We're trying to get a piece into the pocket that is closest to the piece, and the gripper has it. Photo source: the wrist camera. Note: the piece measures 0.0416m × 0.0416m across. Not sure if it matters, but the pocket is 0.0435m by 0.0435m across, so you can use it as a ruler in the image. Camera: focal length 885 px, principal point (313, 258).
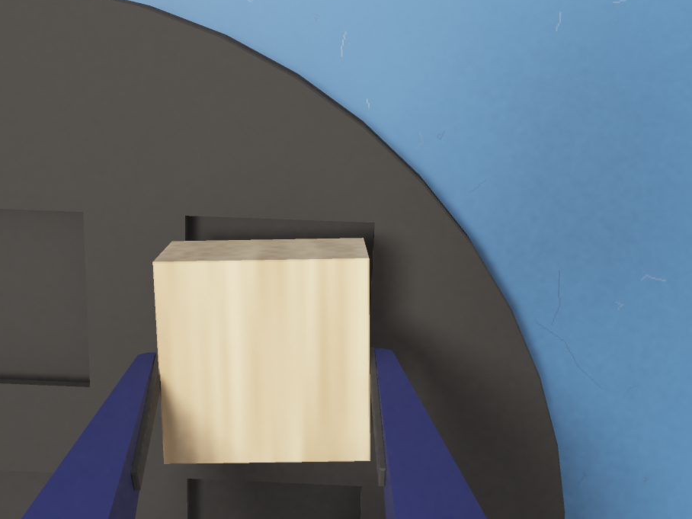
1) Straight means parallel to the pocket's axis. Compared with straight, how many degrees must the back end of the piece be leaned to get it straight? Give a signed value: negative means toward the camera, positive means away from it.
+4°

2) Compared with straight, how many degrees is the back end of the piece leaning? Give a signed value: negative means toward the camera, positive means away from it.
-4°

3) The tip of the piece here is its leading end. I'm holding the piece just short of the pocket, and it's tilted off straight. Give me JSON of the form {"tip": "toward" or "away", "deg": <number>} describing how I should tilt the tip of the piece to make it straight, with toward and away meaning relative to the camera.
{"tip": "toward", "deg": 4}

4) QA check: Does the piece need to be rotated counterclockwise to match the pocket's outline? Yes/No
No

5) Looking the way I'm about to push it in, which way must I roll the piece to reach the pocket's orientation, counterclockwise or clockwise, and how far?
Clockwise, 3°.

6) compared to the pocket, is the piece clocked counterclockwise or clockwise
counterclockwise

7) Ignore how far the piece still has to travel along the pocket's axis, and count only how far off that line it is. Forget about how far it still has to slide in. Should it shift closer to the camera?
Yes

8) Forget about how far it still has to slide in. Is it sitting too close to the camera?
No
